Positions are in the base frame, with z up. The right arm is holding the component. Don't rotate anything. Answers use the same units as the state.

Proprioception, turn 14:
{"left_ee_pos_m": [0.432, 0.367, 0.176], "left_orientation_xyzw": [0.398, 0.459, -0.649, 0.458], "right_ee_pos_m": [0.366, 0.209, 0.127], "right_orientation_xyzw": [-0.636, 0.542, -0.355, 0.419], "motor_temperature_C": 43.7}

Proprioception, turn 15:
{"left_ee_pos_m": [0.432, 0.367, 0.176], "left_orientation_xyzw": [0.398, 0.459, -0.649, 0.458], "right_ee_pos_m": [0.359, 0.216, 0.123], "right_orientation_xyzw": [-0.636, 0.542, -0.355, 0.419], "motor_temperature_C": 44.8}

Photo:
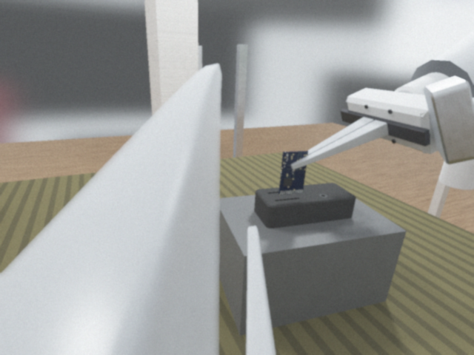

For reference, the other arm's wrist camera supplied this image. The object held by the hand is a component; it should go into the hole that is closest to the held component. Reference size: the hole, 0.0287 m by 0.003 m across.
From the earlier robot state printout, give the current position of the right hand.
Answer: [0.359, 0.216, 0.123]
